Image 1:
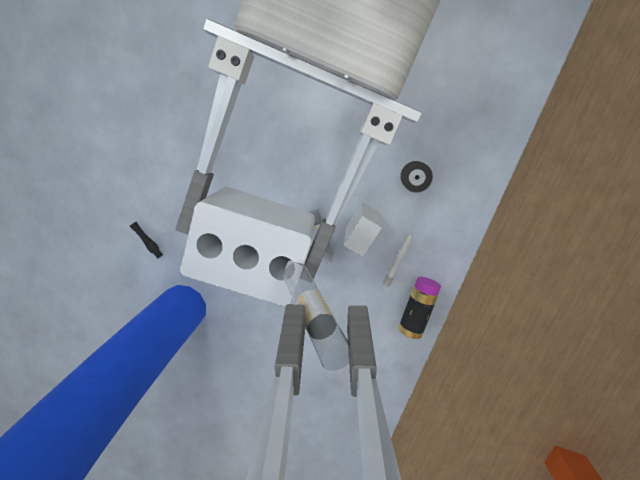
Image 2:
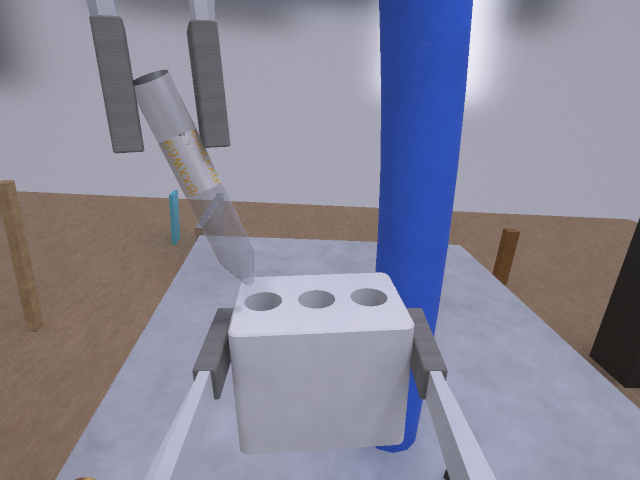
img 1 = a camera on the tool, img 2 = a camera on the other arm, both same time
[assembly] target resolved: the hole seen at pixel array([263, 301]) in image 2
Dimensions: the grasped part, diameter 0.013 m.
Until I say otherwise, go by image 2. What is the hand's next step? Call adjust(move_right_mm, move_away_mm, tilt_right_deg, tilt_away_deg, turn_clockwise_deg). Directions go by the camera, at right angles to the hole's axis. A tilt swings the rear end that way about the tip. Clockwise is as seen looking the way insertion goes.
adjust(4.5, 9.1, 20, -5, 0)
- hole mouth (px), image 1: (281, 268)
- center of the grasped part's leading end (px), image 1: (290, 263)
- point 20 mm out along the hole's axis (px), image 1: (277, 281)
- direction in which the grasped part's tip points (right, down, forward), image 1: [-0.30, -0.42, 0.86]
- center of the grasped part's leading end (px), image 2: (250, 283)
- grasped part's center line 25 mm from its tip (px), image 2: (220, 223)
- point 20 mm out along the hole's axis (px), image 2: (260, 256)
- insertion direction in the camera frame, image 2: [0.00, 0.93, 0.36]
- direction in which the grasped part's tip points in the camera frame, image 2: [0.36, 0.88, 0.31]
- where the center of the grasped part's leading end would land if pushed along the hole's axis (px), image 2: (252, 313)
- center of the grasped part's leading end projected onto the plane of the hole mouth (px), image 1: (292, 255)
